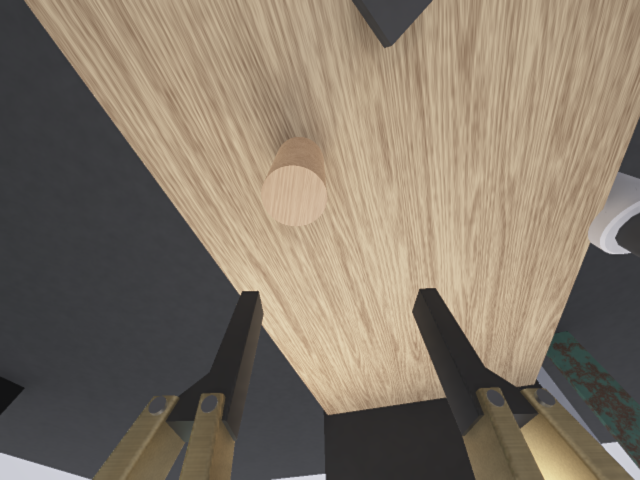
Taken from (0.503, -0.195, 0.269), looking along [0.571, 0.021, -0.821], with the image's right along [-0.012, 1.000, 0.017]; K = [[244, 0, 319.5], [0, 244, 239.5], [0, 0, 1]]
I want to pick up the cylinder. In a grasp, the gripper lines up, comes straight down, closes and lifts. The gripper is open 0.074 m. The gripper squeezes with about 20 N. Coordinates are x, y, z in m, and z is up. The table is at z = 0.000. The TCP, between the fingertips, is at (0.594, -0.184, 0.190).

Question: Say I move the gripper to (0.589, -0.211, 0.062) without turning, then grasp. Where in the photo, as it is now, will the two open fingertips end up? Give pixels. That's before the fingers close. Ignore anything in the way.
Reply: (256, 187) and (339, 186)

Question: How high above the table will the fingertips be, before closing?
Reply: 0.062 m

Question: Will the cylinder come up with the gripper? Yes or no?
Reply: Yes
